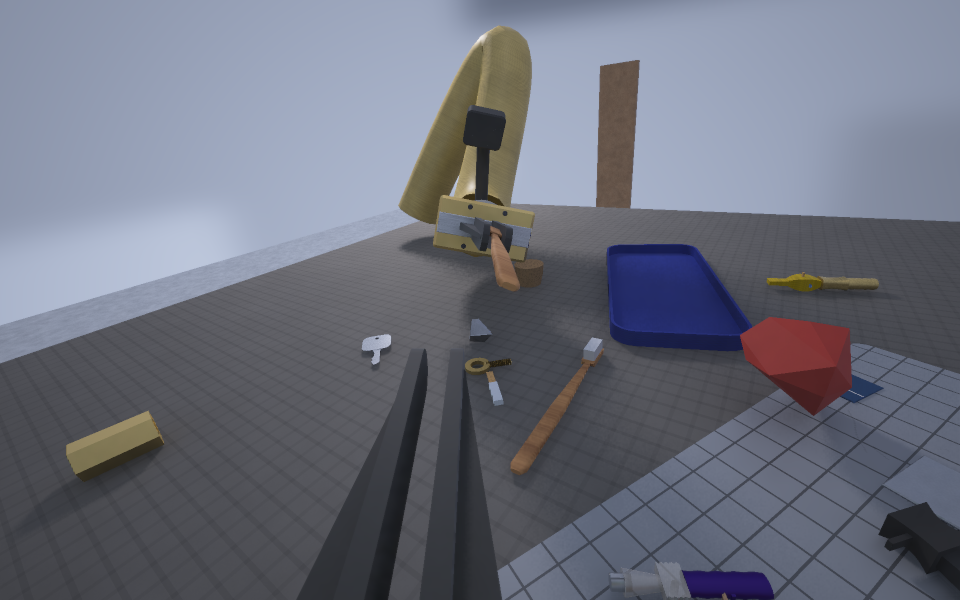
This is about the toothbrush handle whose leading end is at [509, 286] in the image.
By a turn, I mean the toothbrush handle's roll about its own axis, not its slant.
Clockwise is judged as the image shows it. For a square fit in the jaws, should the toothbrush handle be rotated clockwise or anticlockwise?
Anticlockwise
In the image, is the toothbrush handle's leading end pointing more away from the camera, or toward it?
Toward
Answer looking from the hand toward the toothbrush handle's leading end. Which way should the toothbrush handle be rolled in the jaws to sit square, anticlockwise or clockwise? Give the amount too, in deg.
Clockwise, 12°
